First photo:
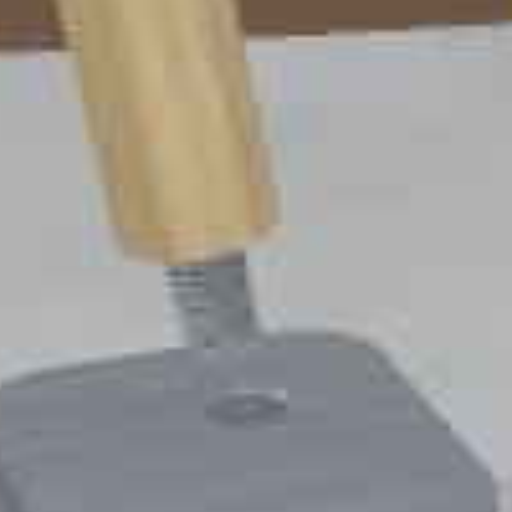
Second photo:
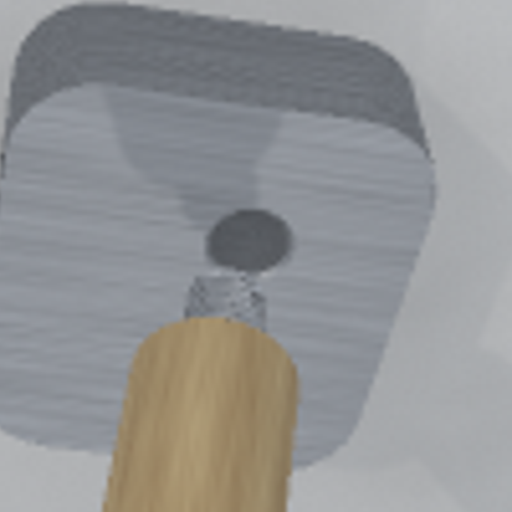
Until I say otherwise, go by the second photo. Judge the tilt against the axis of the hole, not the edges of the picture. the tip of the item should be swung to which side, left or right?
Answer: left

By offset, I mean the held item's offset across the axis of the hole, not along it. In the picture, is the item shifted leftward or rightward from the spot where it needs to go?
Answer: It's shifted leftward.
